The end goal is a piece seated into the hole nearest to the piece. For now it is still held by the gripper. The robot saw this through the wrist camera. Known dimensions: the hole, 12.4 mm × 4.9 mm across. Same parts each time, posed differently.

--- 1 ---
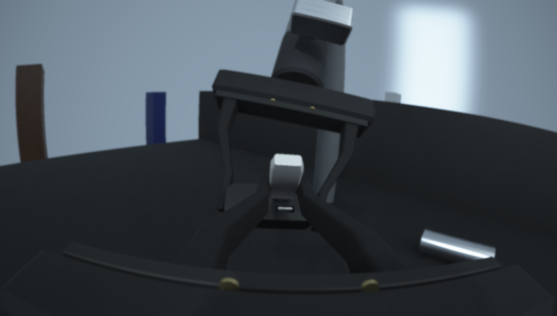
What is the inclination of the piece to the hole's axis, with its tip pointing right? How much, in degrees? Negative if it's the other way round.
1
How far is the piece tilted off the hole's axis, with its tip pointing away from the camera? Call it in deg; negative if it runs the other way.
-2
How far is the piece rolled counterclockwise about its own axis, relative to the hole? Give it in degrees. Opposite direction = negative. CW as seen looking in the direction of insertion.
-1

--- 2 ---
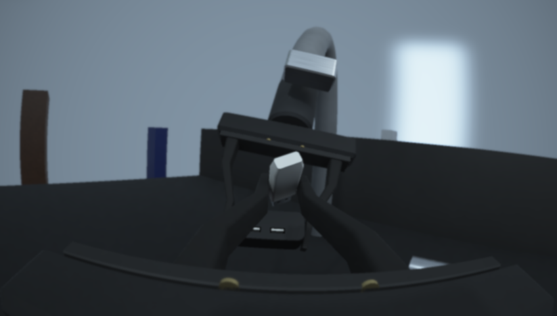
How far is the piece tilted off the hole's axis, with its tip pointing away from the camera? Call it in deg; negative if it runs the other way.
6
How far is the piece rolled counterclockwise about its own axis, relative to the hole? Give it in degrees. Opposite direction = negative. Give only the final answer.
25

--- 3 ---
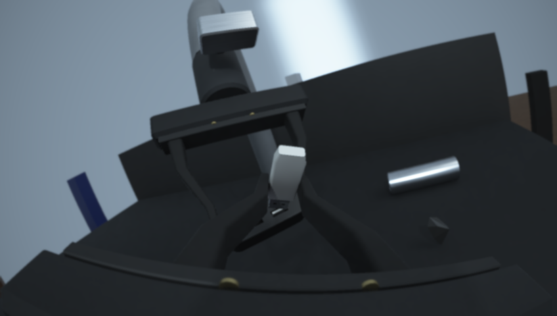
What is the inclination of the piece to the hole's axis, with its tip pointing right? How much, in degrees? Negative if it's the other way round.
-4
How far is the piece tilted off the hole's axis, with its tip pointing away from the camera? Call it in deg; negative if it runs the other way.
-10
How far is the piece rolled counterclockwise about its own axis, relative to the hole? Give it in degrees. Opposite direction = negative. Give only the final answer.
-31

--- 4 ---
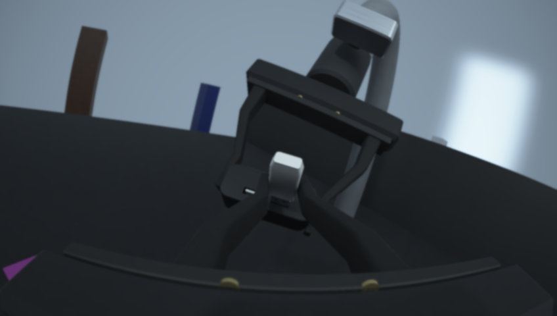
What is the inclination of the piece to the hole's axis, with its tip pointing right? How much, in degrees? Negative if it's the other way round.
0
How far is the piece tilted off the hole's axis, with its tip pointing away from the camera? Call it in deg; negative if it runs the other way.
0
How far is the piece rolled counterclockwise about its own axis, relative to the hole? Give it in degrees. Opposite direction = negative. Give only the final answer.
0

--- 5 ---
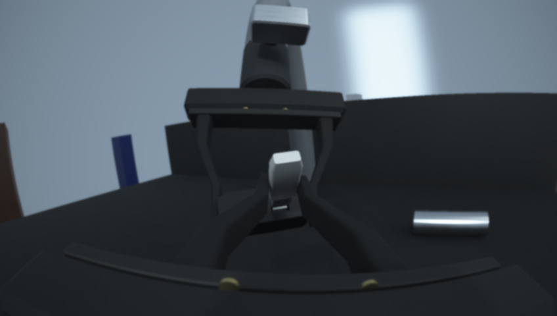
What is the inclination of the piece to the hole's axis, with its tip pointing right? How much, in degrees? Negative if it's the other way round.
0
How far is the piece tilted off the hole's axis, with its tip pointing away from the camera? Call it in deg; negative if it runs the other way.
0
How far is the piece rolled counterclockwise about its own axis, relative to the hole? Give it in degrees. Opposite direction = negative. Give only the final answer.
0

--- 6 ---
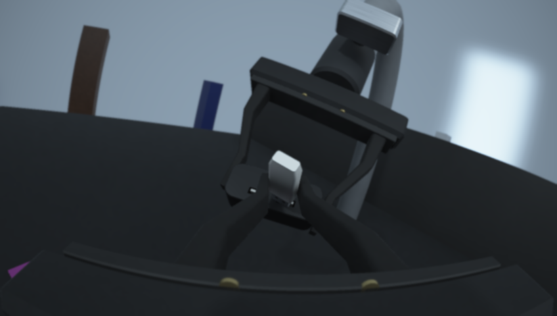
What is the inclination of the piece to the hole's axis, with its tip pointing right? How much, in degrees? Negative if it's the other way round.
1
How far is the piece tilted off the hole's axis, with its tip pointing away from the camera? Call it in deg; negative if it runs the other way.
1
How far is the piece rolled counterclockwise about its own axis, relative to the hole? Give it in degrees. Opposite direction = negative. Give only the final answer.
-15

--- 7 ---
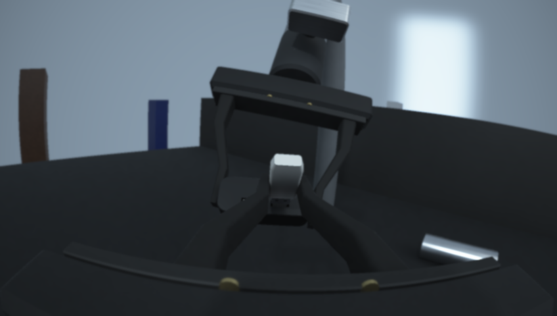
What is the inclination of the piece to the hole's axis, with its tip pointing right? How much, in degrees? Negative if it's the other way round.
0
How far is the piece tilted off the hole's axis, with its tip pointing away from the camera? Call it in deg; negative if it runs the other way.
0
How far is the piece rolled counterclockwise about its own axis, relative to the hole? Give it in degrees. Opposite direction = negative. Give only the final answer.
0

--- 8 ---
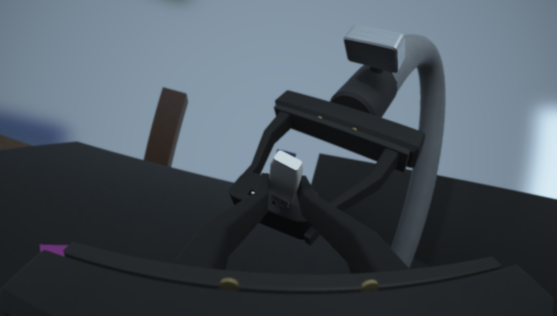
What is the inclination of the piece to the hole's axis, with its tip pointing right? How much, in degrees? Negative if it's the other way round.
-9
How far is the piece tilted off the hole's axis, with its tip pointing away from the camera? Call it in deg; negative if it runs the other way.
18
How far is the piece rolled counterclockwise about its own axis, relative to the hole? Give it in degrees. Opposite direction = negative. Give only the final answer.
0
